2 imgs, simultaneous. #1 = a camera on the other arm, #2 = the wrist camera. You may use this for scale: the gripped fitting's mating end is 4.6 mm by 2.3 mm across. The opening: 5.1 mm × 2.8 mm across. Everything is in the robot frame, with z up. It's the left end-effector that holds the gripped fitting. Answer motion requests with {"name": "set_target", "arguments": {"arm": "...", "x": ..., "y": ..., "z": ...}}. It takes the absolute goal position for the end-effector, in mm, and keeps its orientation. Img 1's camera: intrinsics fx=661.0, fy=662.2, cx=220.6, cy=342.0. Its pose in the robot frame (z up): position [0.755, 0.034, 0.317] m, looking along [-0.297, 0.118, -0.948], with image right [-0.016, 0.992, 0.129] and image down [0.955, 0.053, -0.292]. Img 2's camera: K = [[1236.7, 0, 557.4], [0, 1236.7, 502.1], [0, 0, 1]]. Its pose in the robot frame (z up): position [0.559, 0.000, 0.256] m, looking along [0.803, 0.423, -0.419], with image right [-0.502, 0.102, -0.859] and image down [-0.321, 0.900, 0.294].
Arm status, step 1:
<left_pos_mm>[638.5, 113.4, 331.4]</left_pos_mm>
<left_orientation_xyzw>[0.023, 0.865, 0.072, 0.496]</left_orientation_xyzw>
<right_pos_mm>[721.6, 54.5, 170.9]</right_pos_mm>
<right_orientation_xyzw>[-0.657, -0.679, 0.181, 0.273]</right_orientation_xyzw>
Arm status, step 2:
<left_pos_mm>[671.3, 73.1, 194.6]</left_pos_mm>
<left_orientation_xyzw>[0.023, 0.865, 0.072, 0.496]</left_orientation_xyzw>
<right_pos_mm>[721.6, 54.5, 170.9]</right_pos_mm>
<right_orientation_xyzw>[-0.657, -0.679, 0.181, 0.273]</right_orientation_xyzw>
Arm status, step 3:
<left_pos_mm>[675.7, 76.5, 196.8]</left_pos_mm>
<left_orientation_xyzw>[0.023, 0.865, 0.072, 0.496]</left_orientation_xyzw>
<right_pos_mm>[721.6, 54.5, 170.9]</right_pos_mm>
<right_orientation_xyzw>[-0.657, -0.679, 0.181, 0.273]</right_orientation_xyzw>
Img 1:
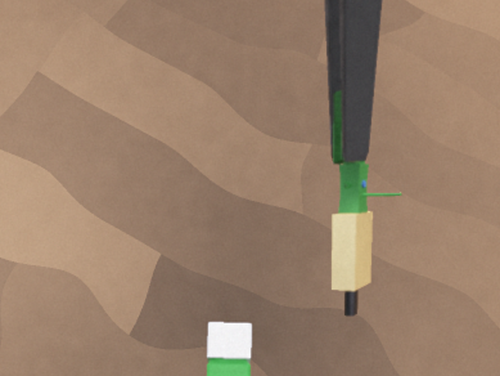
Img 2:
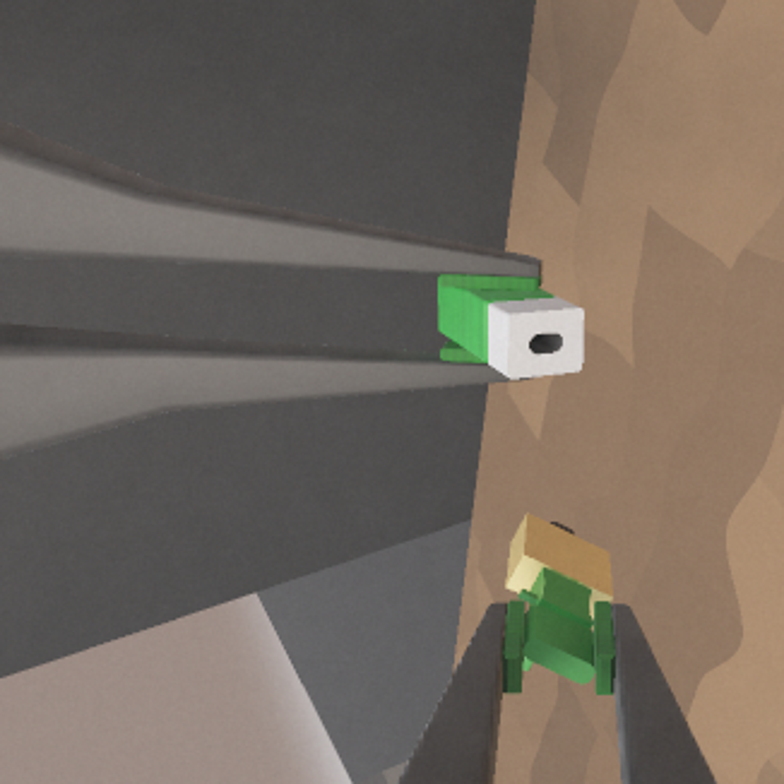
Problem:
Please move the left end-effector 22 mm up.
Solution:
{"name": "set_target", "arguments": {"arm": "left", "x": 675.7, "y": 76.5, "z": 218.8}}
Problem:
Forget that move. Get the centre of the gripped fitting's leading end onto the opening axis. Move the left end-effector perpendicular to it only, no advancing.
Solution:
{"name": "set_target", "arguments": {"arm": "left", "x": 675.4, "y": 49.2, "z": 193.9}}
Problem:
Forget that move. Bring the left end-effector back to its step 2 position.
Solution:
{"name": "set_target", "arguments": {"arm": "left", "x": 671.3, "y": 73.1, "z": 194.6}}
